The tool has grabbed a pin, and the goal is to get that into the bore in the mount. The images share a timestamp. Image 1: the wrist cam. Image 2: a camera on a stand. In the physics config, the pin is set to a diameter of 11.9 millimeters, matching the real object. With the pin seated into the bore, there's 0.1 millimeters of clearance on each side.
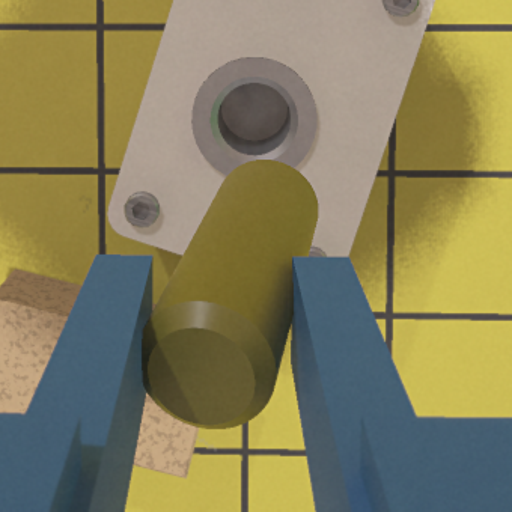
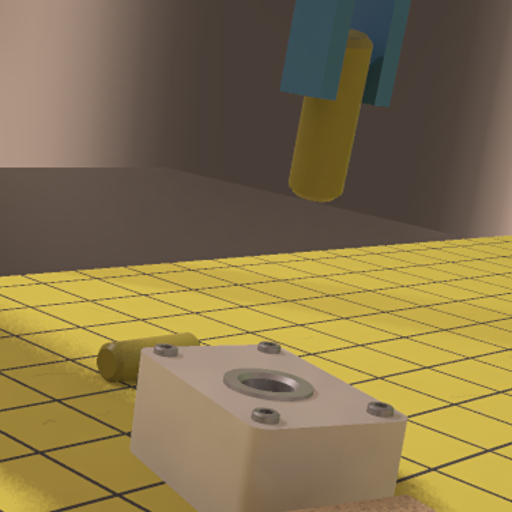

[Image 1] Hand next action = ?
Tilt the pin's tail end 10° to the right and 10° toward the top of the picture, pivoting on its leading end. Move the pin 1.9 mm to the left and 3.3 mm toward the top of the picture. Then slide it straight in.
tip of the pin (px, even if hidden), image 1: [269, 202]
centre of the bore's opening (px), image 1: [254, 120]
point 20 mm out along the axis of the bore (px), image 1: [253, 140]
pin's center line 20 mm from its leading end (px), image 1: [236, 285]
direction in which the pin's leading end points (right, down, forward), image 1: [0.20, -0.25, 0.95]
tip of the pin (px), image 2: [314, 193]
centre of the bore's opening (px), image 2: [268, 382]
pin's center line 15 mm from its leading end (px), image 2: [327, 127]
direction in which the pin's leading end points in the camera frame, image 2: [-0.11, 0.87, 0.48]
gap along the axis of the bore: 43.9 mm
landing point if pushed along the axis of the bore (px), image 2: [285, 385]
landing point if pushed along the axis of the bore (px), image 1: [265, 140]
